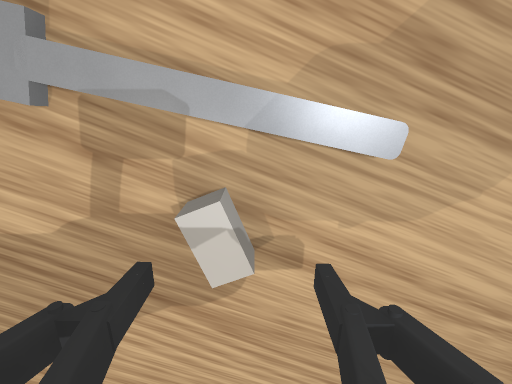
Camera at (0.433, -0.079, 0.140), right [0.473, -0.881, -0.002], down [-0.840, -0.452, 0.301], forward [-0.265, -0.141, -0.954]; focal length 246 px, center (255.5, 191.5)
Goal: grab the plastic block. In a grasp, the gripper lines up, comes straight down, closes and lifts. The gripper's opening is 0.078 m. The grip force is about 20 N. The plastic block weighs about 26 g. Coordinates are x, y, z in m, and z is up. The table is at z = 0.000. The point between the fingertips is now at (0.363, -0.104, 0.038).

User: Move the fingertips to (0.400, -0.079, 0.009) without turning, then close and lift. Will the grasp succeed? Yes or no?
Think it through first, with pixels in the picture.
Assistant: Open fingertips: (156, 169) and (301, 171)
Their height above the table: 0.009 m
Way in: clear.
Between the pads: nothing. They close 0.005 m to the side of it.
Answer: No
